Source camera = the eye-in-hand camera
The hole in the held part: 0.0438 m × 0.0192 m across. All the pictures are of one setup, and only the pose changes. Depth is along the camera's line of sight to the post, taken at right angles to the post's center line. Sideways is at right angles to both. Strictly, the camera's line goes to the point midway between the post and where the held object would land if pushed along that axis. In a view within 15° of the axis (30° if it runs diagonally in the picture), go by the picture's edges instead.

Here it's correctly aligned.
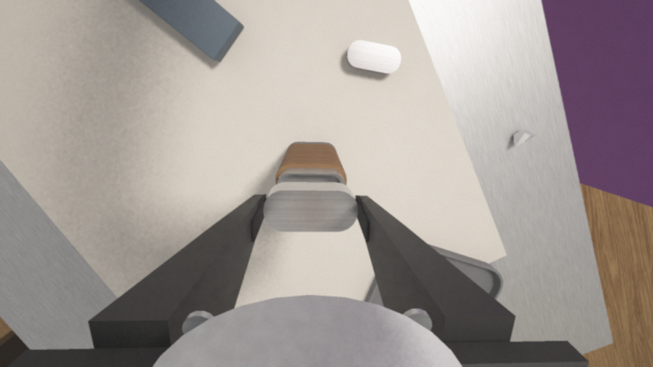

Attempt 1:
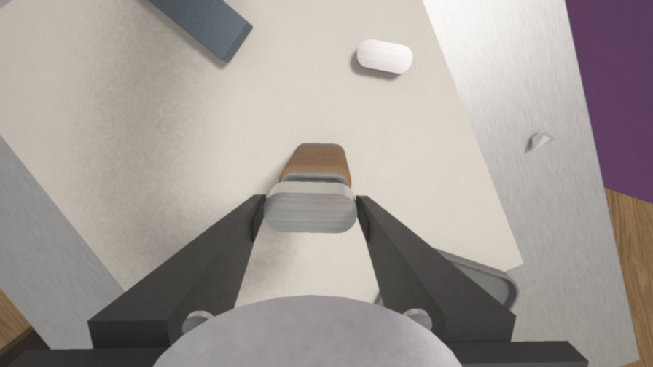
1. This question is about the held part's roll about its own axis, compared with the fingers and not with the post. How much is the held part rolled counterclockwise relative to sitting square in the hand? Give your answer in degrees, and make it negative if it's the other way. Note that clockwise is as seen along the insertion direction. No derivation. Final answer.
0
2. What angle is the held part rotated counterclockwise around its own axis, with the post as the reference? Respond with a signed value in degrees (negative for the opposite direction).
0
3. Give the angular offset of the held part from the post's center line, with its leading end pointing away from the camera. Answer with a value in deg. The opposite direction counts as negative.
-5
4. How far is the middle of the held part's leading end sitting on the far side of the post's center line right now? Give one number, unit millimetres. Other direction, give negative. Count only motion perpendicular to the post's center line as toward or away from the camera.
0
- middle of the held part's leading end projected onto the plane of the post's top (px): (314, 189)

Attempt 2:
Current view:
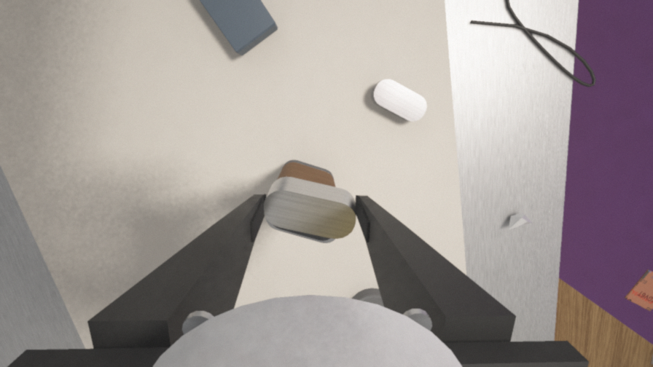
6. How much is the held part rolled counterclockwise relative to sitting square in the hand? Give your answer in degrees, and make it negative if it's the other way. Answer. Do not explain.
-11
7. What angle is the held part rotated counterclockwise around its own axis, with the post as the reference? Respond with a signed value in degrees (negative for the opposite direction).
5
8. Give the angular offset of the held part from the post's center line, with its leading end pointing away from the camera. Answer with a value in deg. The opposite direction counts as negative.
-13
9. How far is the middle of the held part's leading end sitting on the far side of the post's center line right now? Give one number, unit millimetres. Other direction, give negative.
-14
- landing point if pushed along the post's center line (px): (312, 198)

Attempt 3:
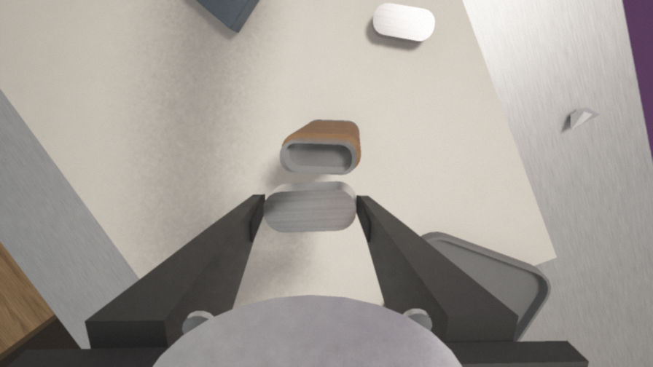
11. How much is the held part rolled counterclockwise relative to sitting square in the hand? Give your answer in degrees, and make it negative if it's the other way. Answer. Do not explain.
6
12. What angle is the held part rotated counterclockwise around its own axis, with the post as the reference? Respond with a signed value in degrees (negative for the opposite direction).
6
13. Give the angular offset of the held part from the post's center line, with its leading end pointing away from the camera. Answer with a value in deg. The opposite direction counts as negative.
0
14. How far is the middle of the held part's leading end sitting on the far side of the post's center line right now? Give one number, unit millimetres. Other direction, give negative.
21
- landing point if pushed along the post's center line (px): (315, 196)

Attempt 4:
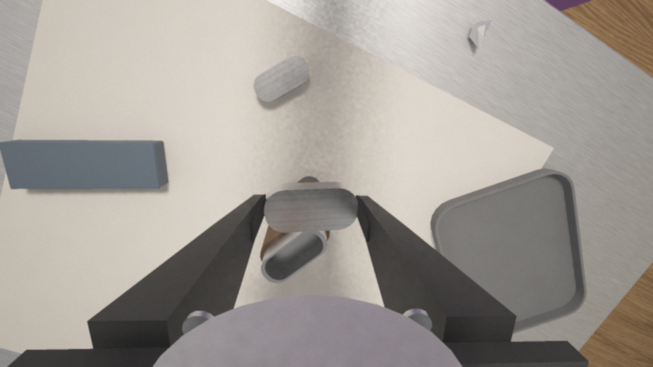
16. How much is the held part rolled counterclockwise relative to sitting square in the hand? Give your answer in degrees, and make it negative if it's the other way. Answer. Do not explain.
2
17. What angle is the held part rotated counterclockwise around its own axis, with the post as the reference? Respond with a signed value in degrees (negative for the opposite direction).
-36
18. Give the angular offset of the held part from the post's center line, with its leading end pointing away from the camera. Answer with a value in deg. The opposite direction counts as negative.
2
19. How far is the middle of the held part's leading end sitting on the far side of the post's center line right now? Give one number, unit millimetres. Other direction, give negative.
-33
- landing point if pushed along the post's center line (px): (310, 201)

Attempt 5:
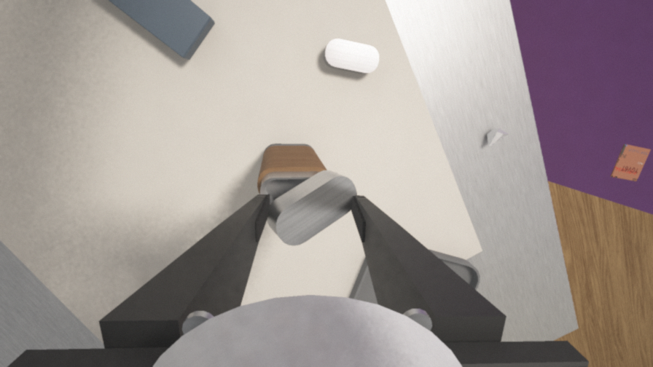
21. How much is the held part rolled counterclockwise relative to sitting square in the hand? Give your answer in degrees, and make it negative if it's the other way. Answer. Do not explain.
26
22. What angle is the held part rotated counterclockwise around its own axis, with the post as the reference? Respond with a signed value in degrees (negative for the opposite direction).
26
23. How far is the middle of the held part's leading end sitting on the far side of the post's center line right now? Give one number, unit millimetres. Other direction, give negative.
1
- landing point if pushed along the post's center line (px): (303, 191)

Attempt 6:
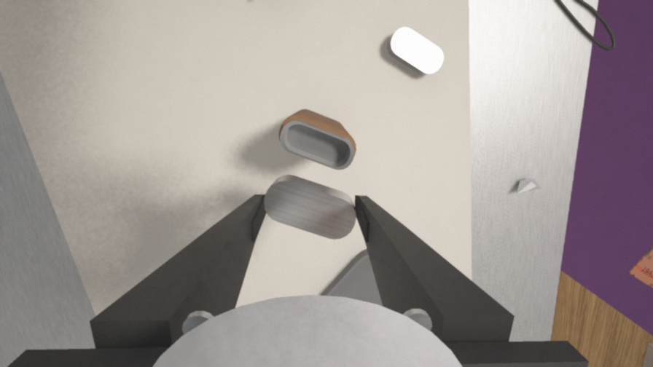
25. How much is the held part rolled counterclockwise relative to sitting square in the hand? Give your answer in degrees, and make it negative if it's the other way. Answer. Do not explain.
-17
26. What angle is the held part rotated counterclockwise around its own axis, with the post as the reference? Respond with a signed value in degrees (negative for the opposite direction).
2
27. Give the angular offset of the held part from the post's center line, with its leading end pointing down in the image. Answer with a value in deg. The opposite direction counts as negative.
1
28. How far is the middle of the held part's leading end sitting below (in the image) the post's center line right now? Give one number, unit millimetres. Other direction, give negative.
28
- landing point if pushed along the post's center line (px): (312, 195)
